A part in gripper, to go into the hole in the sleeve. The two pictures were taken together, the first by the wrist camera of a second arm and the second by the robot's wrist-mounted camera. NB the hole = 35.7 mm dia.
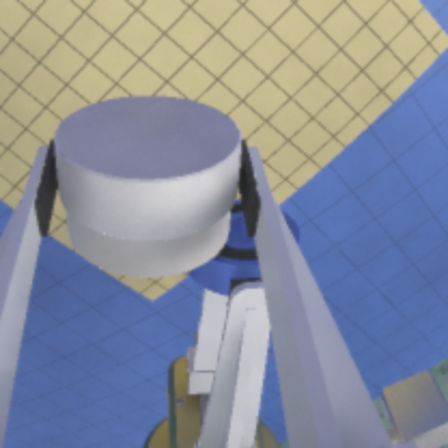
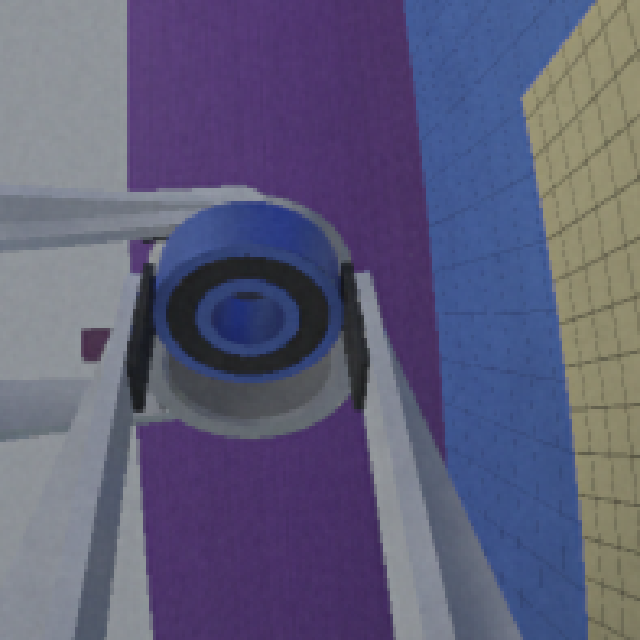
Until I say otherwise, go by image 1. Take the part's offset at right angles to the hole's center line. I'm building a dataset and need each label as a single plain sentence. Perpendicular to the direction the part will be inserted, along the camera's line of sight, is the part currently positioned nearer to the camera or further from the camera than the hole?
It is positioned further from the camera.
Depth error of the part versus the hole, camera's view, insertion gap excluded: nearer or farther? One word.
farther
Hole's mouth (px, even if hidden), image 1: (148, 225)
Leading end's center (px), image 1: (243, 230)
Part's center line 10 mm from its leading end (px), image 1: (240, 254)
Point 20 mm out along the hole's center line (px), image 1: (148, 273)
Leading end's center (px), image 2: (248, 274)
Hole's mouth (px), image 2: (250, 369)
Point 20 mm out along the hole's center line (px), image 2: (250, 438)
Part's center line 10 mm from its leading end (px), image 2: (248, 308)
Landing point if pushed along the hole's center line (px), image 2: (248, 266)
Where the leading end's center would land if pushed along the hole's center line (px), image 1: (244, 223)
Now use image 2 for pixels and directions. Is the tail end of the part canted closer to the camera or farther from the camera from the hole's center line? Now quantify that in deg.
1 deg farther
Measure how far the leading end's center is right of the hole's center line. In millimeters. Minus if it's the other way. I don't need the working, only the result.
-0.3
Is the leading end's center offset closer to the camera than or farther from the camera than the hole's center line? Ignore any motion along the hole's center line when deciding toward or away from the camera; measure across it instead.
Closer
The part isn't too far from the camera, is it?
No, it isn't.
